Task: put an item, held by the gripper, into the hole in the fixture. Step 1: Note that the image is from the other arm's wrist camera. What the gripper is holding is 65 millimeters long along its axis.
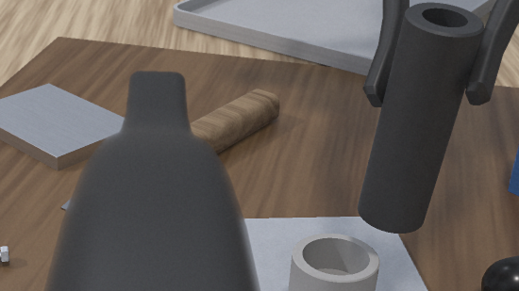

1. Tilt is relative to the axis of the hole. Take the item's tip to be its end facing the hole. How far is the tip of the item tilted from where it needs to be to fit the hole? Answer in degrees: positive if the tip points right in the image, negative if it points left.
-4°

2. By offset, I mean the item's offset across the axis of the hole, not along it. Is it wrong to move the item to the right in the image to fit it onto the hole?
Yes

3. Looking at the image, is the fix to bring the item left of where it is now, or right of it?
The fix is to bring it left.

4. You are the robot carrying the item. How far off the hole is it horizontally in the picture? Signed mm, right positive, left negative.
+14.7 mm

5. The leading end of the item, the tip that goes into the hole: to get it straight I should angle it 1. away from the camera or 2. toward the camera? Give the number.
2

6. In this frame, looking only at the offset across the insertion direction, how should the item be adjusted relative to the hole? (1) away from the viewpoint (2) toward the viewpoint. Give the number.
2
